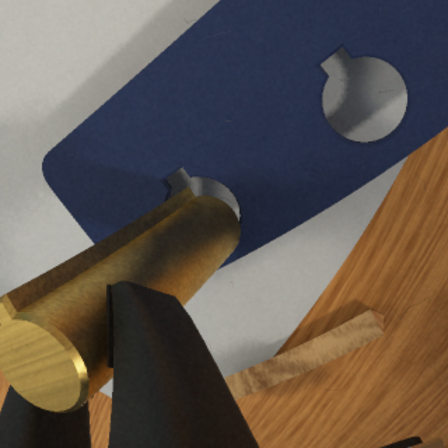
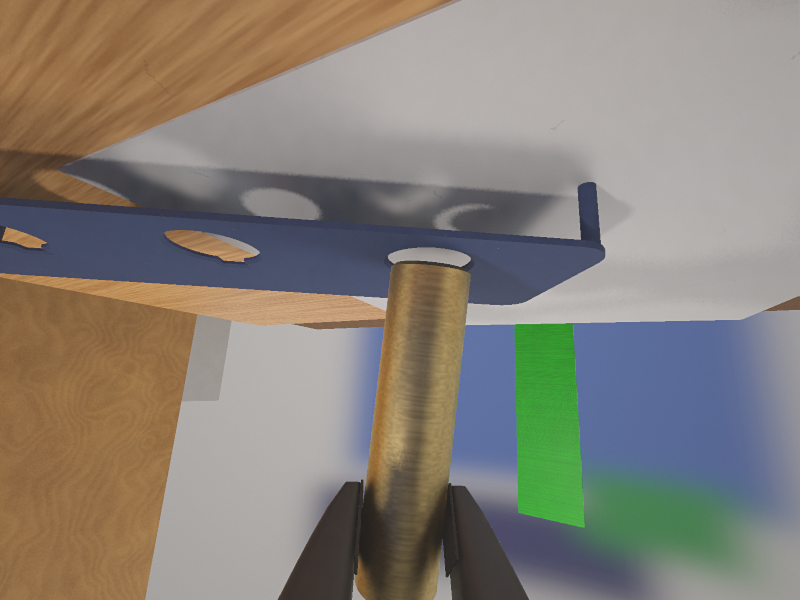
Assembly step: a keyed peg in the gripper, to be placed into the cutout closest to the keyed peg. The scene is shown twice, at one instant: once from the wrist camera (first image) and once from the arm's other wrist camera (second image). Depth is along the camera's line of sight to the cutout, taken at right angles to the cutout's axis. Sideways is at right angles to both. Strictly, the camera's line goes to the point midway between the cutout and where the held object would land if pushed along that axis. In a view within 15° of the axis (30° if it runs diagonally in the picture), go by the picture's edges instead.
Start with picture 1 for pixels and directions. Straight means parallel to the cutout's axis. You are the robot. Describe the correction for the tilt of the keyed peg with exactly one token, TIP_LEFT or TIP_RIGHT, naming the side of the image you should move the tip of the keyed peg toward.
TIP_LEFT
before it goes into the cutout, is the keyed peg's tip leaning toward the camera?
no
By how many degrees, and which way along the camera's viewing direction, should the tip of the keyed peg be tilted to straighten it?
7° toward the camera
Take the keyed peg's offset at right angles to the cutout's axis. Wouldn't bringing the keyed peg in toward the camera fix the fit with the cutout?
Yes
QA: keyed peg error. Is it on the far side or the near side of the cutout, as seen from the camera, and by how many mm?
Far side, 2 mm
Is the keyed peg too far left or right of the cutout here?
right
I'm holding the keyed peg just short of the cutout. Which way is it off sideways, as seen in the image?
Right.
